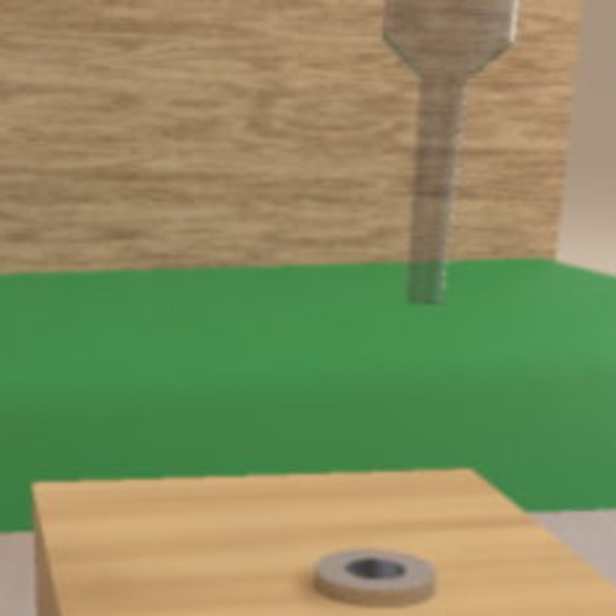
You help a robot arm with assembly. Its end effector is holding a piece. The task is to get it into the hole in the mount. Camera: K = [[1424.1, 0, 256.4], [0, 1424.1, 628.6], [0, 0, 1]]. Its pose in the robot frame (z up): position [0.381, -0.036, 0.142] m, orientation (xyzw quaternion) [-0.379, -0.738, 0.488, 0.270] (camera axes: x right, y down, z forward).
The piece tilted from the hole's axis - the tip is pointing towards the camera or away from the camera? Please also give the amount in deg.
Towards, 7 degrees

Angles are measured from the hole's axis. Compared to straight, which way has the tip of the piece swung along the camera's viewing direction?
Toward the camera

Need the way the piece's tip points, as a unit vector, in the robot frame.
[0.12, 0.04, -0.99]

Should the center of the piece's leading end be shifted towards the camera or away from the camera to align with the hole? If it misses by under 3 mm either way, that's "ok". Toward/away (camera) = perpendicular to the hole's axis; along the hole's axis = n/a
ok

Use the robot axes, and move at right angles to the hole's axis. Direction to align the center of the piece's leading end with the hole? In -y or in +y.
-y
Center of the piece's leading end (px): (423, 302)
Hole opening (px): (375, 569)
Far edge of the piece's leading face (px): (423, 302)
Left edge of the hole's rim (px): (344, 567)
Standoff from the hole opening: 24.8 mm
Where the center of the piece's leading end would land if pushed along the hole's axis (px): (404, 567)
